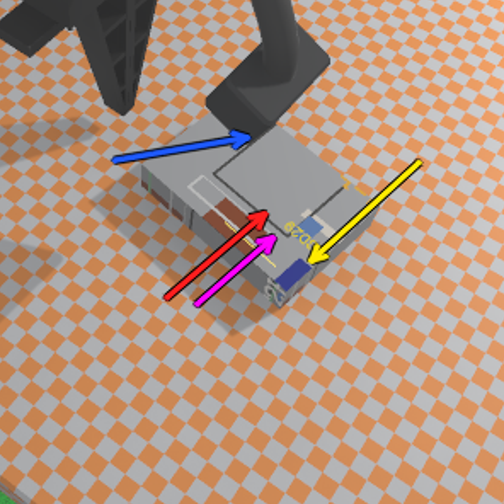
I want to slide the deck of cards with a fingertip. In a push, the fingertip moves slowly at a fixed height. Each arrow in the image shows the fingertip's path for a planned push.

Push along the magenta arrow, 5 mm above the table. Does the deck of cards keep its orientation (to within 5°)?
No.
